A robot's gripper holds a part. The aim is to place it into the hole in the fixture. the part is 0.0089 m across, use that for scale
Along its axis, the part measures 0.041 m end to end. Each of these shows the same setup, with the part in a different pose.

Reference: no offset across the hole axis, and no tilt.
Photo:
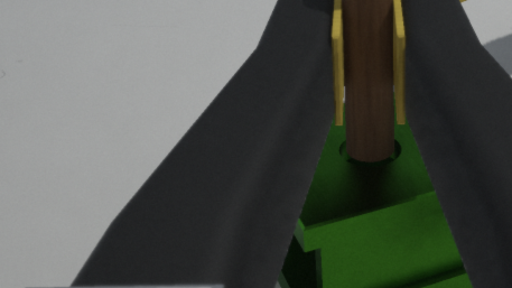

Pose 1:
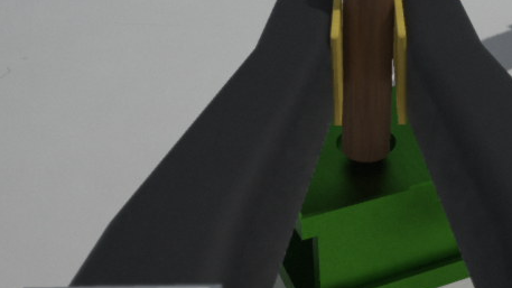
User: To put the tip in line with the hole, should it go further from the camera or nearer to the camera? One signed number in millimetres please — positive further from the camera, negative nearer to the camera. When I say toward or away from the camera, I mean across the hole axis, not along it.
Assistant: 5

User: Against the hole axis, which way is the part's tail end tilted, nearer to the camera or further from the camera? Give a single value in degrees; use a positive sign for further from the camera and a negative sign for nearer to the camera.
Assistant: 1
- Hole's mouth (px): [366, 141]

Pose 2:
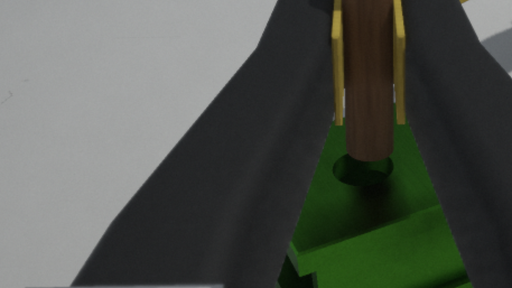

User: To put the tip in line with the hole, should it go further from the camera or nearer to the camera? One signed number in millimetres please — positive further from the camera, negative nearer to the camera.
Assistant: 0
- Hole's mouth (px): [363, 167]

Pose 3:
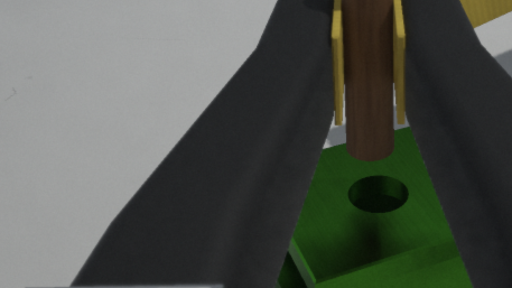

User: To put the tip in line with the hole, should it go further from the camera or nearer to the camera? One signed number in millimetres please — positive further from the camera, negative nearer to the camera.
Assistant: -1

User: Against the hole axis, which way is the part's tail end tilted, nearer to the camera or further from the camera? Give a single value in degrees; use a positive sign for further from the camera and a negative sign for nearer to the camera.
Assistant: 0
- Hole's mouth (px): [378, 193]

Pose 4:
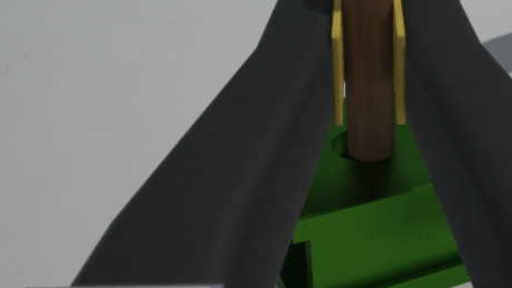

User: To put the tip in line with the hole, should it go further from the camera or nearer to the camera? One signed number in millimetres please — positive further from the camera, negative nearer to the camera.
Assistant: 2

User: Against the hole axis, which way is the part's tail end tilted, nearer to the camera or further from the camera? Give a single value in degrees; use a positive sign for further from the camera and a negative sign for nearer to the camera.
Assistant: -2
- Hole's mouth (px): [361, 144]

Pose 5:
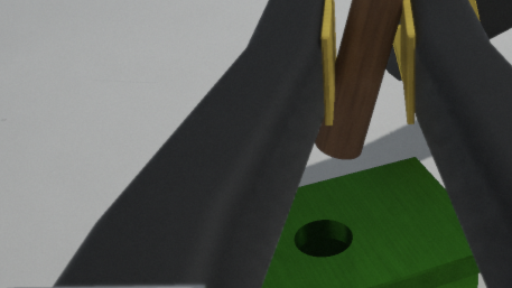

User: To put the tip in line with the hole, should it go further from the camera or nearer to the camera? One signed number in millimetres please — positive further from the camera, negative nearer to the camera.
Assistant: 2

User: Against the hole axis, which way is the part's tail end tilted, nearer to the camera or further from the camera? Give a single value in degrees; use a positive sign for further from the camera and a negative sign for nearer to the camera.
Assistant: 0
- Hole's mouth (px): [323, 237]

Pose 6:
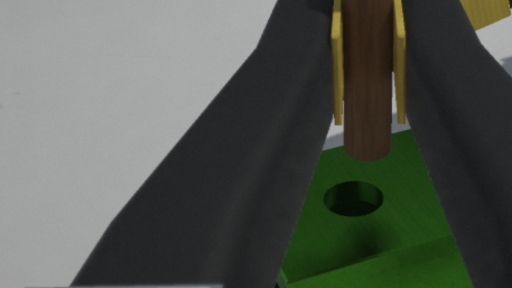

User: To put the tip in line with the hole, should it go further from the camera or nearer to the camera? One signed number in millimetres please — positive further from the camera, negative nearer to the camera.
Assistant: 0

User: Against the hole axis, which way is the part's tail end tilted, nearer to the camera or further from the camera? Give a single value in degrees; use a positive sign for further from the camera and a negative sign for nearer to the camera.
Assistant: -3
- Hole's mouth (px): [353, 198]

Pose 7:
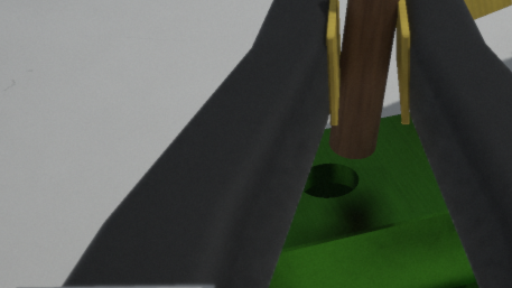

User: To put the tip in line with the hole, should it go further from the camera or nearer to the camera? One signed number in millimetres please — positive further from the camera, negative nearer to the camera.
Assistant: -1

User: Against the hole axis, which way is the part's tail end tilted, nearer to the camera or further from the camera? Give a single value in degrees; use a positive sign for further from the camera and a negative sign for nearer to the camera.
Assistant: -7
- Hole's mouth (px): [328, 180]
